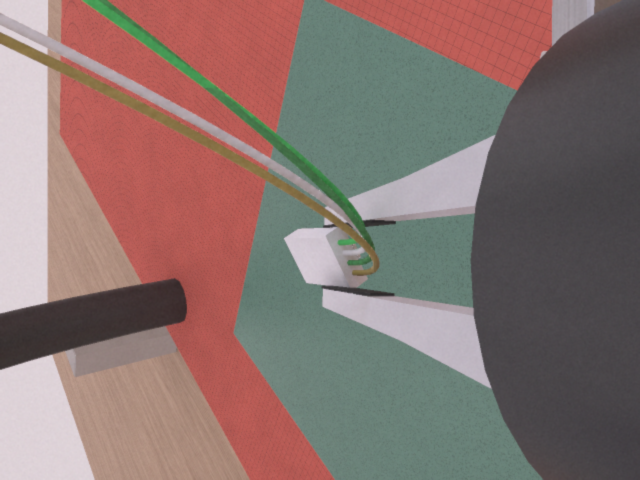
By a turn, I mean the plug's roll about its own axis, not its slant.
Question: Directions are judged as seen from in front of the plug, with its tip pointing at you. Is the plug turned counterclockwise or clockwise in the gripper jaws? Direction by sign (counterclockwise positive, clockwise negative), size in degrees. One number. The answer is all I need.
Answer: -32
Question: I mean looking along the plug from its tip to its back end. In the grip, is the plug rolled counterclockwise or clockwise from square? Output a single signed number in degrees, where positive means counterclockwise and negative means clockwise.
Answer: -32
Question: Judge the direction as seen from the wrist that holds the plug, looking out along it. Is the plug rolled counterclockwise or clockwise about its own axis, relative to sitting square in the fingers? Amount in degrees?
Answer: Counterclockwise, 32 degrees
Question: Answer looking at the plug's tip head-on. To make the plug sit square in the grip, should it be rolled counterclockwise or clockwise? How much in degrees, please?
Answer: Counterclockwise, 32 degrees
